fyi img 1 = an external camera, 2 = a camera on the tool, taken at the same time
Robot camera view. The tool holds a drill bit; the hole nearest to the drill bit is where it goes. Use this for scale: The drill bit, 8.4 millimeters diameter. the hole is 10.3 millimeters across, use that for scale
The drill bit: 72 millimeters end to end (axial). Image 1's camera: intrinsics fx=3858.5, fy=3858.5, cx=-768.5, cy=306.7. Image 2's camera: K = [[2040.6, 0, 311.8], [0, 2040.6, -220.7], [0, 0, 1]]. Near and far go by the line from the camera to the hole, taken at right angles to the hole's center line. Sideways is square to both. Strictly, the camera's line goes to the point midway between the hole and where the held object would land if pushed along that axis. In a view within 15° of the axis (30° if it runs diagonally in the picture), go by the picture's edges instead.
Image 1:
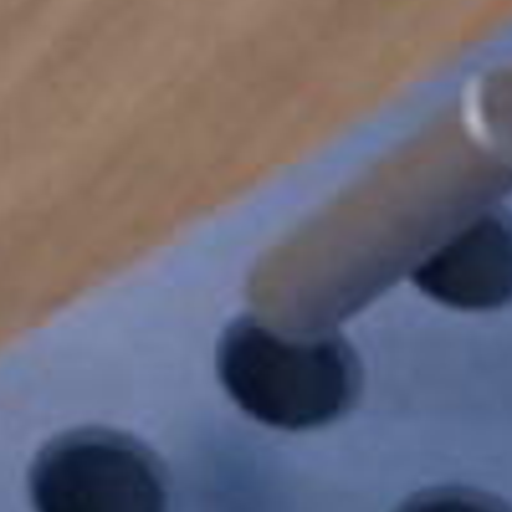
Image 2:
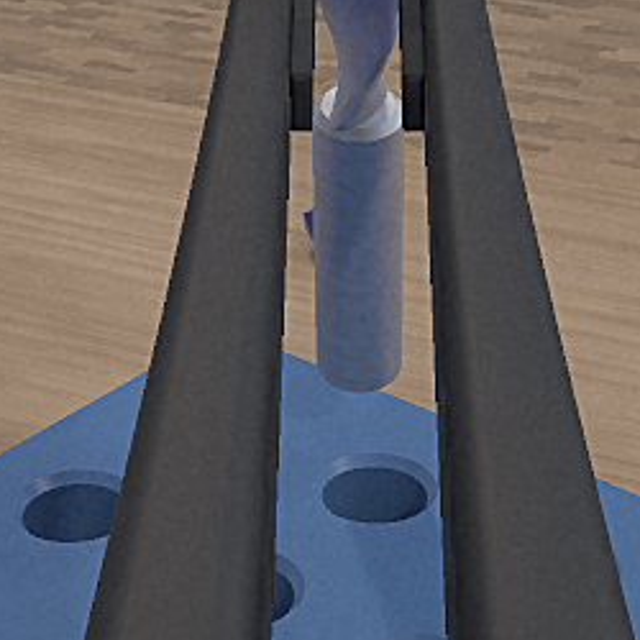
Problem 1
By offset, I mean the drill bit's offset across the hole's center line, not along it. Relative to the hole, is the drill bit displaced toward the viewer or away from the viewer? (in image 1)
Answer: Toward the viewer

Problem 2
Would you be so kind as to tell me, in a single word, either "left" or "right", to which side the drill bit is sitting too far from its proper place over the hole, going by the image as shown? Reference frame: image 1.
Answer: left

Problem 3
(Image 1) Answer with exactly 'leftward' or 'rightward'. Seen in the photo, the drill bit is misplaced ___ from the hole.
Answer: leftward

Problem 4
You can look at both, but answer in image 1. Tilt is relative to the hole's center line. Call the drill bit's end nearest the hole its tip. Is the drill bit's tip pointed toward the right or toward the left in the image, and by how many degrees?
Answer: Toward the left, 16°

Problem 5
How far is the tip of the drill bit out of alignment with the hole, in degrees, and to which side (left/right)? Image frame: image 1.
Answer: 16 degrees, left

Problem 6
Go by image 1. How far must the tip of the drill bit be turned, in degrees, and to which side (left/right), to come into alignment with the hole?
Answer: 16 degrees, right
